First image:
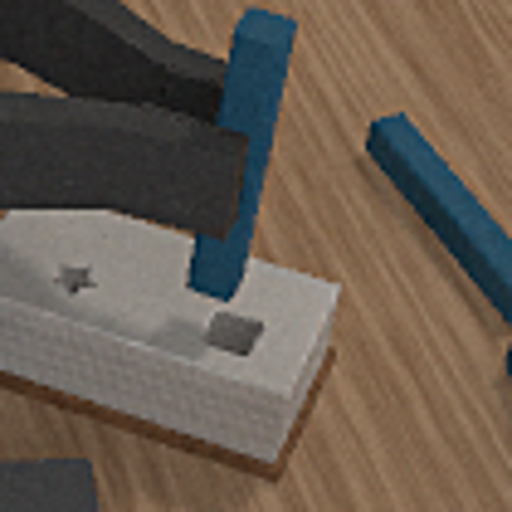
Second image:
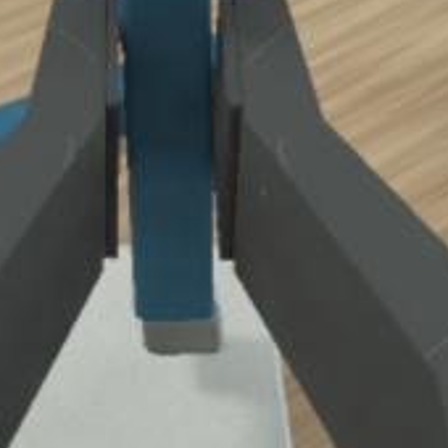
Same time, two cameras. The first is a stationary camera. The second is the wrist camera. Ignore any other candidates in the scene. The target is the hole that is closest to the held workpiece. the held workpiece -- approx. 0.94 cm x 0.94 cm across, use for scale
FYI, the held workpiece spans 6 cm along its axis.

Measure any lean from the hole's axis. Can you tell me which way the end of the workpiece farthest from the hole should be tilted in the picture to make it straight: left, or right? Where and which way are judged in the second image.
Right

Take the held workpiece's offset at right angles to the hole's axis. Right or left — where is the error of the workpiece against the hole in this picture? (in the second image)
Left

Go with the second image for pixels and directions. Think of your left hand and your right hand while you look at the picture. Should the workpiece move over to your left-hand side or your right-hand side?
It should move over to the right-hand side.

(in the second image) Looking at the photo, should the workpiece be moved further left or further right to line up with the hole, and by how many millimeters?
Further right, 1 mm

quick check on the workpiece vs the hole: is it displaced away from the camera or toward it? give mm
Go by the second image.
toward the camera, 5 mm

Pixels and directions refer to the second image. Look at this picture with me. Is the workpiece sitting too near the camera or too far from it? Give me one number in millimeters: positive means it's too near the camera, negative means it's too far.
+5 mm
